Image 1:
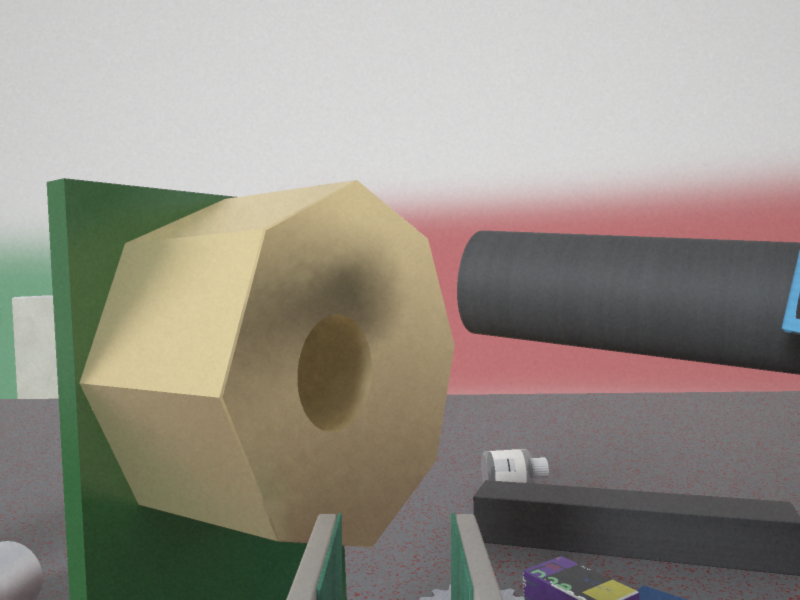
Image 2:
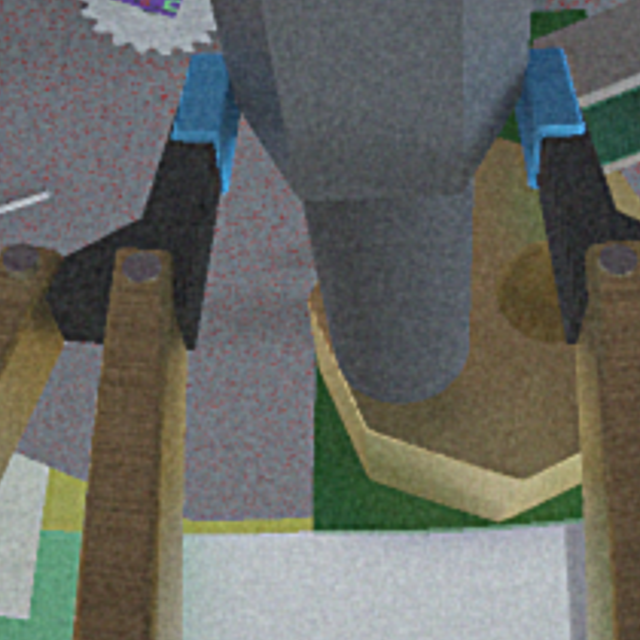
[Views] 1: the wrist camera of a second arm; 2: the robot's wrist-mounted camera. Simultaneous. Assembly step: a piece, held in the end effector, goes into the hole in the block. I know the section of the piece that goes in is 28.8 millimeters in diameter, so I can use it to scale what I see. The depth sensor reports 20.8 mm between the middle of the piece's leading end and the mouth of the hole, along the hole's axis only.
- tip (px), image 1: x=479, y=282
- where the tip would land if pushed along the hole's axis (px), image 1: x=416, y=284
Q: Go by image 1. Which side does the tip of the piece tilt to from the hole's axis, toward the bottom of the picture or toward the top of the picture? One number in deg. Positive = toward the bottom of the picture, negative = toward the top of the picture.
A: -6
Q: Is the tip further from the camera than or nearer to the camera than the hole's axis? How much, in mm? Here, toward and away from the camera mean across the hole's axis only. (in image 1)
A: 36.4 mm further
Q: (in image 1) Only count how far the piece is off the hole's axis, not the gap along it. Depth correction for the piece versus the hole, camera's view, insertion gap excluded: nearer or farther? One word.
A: nearer
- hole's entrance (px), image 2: x=554, y=290
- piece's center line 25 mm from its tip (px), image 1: x=568, y=289
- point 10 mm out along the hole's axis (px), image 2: x=560, y=273
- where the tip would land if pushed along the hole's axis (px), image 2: x=400, y=375
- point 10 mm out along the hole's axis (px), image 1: x=369, y=374
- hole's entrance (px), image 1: x=337, y=372
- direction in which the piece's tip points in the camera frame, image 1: [-0.86, -0.09, 0.51]
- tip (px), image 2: x=401, y=344
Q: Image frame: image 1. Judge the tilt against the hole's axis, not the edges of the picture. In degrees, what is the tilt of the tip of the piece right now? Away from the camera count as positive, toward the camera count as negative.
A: -3°
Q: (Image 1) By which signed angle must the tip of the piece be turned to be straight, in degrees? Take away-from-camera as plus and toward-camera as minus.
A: +3°
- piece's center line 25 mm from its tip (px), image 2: x=396, y=287
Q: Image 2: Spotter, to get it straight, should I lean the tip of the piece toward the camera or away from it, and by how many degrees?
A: Away from the camera, 5°
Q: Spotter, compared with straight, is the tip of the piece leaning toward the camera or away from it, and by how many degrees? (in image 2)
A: Toward the camera, 5°
